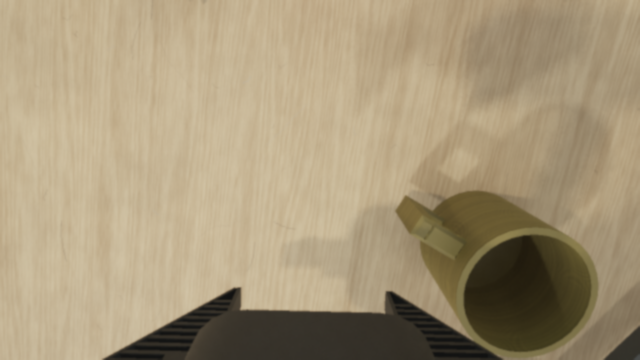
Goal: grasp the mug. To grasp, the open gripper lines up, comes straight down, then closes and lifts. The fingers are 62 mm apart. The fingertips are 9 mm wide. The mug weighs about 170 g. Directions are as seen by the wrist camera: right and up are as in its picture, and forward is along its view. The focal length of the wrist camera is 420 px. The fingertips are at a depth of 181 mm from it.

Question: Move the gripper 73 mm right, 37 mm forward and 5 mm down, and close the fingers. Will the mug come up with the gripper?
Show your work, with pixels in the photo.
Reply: Open fingertips: (394, 286) and (513, 289)
Their height above the table: 68 mm
Way in: clear.
The fingers overlap it by 9 mm from their tips.
Width at the pads: 3 mm
Once gripped, the pads press on it head-on.
Weight: about 170 g
Center of mass: (483, 255), 28 mm horizontally from the middle of where it's gripped
The pads can hold that.
Answer: Yes

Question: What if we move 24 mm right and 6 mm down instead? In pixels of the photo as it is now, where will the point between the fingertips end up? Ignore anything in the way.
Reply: (368, 312)

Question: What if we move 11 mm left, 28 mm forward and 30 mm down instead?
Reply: (292, 341)
